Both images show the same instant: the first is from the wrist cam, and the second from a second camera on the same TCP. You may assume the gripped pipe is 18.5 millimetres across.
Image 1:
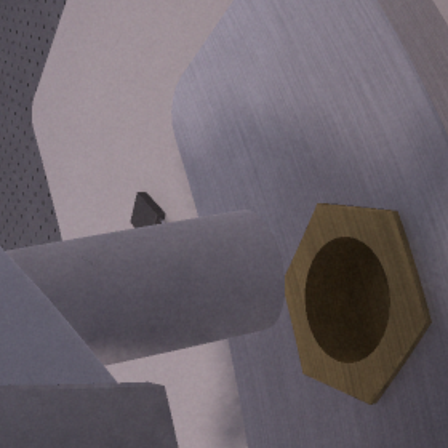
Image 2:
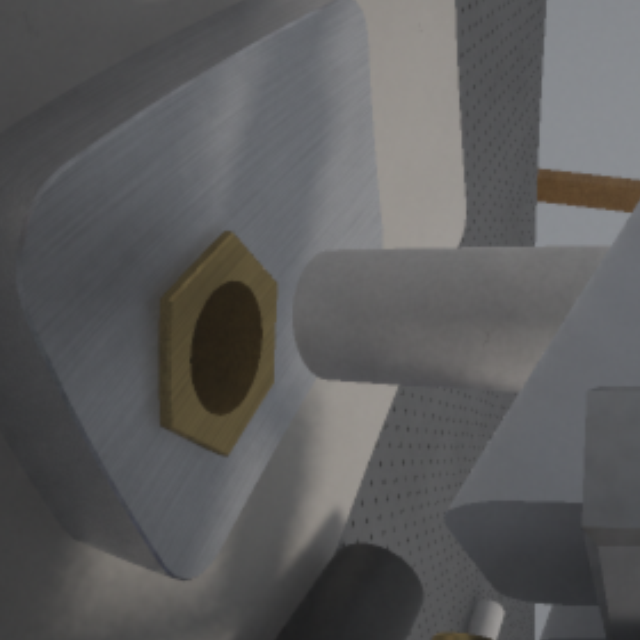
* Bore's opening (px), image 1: (344, 300)
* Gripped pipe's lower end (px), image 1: (253, 270)
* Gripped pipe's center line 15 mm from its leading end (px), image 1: (166, 287)
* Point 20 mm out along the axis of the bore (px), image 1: (251, 307)
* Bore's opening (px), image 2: (228, 348)
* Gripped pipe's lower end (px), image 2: (331, 315)
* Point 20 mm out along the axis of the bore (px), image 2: (348, 370)
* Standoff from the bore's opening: 14.9 mm
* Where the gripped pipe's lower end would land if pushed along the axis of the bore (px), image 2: (245, 301)
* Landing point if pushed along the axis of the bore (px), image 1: (320, 267)
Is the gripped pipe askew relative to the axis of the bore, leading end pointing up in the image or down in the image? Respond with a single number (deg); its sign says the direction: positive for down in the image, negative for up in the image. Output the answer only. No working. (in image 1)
-7
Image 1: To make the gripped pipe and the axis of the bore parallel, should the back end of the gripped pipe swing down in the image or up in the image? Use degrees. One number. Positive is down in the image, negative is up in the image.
-7
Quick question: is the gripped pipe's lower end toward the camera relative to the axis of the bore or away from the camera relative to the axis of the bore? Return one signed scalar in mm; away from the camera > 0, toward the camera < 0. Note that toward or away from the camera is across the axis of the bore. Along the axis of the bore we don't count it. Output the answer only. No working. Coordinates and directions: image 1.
+5.5
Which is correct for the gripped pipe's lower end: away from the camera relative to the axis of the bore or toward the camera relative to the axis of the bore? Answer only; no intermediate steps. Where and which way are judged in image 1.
Away
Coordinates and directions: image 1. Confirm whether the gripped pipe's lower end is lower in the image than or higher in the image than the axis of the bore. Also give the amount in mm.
5.4 mm higher
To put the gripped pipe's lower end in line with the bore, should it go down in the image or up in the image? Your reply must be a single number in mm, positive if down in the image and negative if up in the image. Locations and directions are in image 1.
+5.4
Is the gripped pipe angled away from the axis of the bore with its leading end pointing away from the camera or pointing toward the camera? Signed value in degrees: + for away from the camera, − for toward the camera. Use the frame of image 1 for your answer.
-9
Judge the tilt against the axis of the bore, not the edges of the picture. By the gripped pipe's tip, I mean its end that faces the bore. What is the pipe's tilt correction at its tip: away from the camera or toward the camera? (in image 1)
The tip needs 9° away from the camera.
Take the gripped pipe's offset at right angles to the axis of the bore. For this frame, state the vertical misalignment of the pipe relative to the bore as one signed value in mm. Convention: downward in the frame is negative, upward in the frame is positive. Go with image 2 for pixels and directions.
+7.3 mm
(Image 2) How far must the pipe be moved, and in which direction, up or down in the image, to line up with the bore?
7.3 mm down
